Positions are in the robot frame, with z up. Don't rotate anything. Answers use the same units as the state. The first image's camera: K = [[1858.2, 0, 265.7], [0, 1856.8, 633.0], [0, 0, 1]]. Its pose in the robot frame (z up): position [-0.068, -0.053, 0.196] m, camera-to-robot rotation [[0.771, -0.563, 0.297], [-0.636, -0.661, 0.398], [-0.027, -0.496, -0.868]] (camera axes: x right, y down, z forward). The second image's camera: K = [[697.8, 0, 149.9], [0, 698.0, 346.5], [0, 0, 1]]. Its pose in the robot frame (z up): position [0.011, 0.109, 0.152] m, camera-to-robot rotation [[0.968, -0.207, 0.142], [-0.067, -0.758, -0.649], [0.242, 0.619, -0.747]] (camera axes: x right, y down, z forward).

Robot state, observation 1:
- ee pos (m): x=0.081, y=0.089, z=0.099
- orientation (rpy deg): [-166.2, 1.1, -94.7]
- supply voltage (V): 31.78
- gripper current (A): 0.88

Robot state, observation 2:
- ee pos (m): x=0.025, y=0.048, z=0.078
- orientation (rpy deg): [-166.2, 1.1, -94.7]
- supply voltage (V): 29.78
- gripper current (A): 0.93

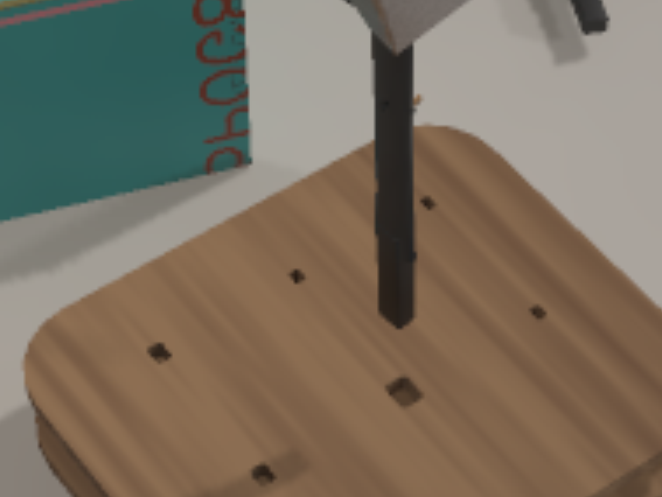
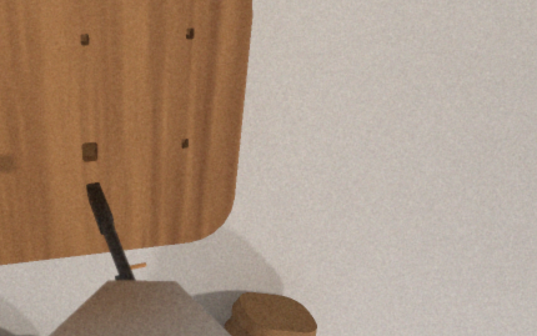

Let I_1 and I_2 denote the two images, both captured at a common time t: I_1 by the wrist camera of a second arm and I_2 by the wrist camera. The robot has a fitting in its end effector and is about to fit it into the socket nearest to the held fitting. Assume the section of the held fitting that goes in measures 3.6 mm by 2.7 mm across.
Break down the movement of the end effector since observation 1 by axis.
x=-0.056, y=-0.041, z=-0.021

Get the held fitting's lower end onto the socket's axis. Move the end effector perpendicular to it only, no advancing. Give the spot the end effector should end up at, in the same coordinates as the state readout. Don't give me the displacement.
x=0.027, y=0.048, z=0.078

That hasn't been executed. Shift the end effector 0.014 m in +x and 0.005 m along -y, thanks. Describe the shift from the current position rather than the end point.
x=0.014, y=-0.005, z=0.000
